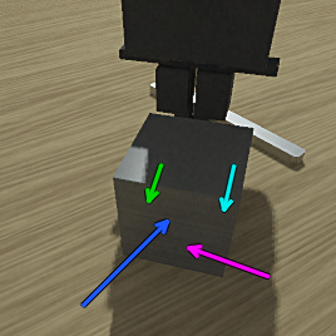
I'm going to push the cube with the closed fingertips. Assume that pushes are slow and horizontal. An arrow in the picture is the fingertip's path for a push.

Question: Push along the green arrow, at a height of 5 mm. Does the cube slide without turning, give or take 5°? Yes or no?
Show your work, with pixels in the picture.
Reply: The push goes from (161, 165) to (148, 200).
In the picture, it goes mostly down.
The center of mass is at (185, 194). Projected to the push's height, it's at (183, 222).
The push's line passes left of the center of mass.
Pushing down, left of the center of mass, turns it counterclockwise.
Answer: No
